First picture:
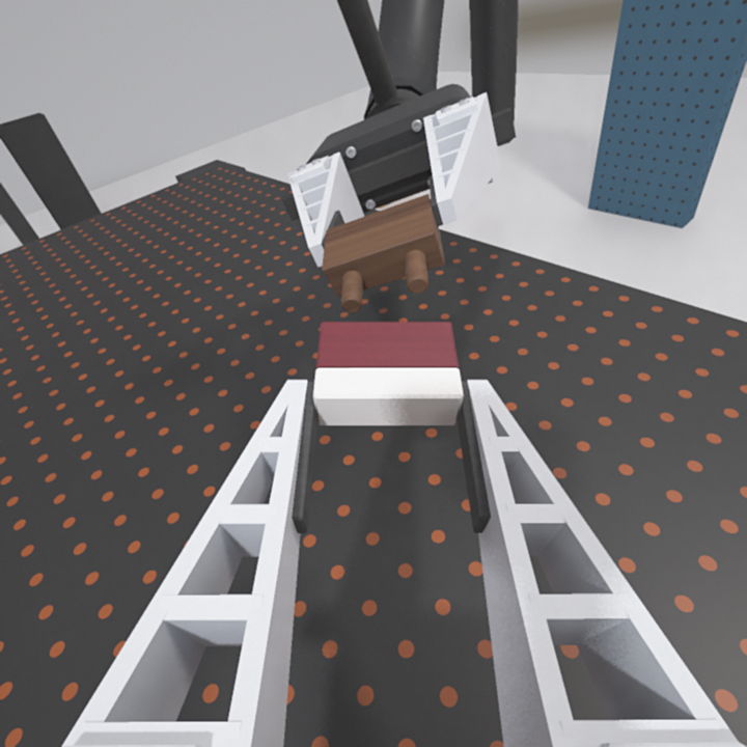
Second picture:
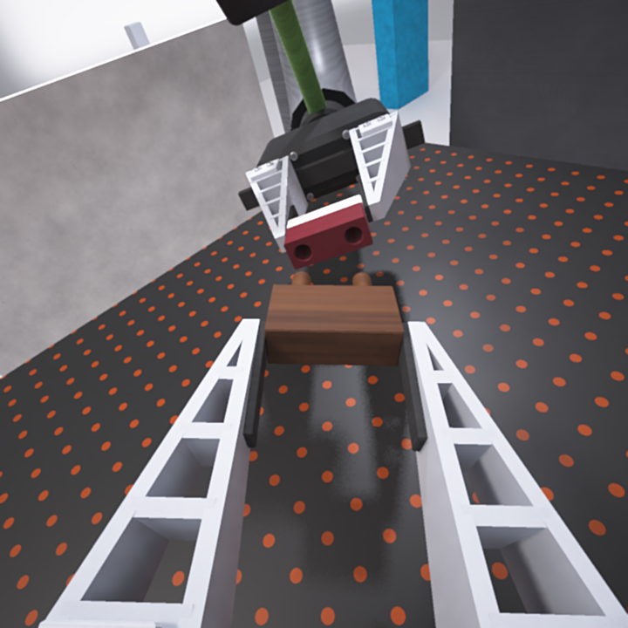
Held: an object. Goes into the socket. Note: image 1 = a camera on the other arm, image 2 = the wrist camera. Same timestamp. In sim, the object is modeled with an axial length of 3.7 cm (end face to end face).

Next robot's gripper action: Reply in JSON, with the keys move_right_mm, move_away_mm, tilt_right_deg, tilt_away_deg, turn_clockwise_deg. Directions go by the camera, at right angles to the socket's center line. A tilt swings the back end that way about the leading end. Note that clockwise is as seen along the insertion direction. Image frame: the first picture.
{"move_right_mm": 0.1, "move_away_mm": -3.2, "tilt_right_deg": 0, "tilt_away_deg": 0, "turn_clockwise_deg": -21}
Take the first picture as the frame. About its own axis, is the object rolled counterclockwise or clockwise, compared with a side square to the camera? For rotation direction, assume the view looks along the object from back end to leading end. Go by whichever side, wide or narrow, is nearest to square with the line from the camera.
Clockwise
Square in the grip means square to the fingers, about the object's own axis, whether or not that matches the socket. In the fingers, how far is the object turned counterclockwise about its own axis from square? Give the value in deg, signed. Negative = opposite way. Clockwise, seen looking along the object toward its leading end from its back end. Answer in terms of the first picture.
0
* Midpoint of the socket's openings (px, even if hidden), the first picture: [385, 339]
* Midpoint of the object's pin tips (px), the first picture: [384, 296]
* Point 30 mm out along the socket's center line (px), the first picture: [383, 269]
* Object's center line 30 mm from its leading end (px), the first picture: [382, 239]
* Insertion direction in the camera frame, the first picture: [0.00, 0.77, -0.64]
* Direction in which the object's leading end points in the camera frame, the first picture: [0.00, 0.77, -0.64]
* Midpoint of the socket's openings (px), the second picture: [328, 244]
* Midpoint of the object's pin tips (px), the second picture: [331, 278]
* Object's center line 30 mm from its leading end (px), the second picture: [332, 332]
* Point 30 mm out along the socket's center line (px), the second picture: [328, 285]
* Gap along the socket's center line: 21.2 mm
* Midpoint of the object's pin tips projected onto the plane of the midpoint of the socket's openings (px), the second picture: [330, 251]
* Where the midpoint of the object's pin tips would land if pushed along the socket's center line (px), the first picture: [385, 347]
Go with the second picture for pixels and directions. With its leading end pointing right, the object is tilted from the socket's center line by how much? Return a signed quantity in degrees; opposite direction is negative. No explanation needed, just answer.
0
